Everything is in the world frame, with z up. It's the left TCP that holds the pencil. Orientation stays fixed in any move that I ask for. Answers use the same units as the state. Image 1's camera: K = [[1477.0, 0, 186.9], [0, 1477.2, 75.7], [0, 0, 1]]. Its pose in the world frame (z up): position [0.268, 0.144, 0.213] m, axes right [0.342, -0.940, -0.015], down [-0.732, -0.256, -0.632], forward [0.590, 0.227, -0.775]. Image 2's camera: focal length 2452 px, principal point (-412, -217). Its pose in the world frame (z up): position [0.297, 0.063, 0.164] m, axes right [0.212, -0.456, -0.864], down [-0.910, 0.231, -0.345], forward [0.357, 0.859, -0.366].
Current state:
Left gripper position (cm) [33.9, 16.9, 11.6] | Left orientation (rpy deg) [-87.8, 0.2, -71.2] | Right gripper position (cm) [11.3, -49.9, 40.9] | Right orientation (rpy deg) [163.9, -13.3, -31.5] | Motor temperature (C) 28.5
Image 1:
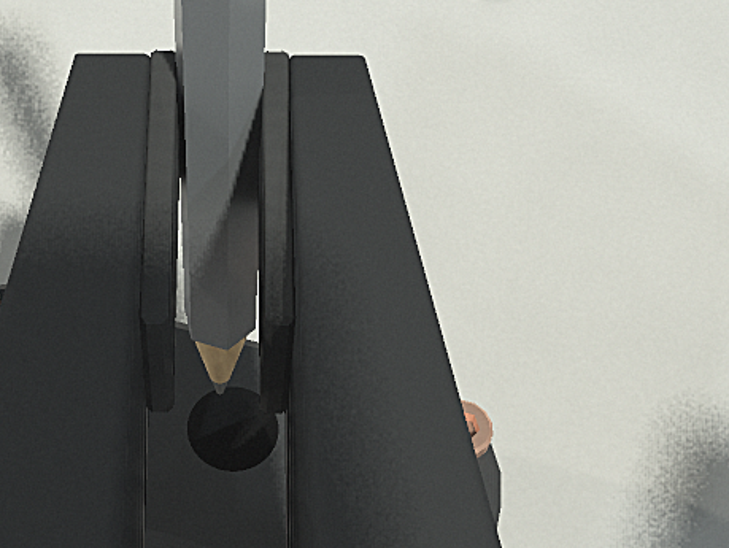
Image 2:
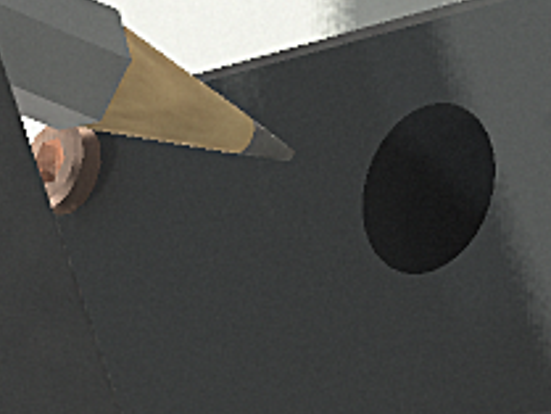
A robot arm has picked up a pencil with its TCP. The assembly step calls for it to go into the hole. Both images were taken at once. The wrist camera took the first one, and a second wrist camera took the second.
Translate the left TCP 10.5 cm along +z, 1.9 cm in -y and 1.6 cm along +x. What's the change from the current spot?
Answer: [1.6, -1.9, 10.5]

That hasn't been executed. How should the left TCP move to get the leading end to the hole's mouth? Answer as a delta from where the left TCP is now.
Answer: [0.1, -0.1, -0.9]
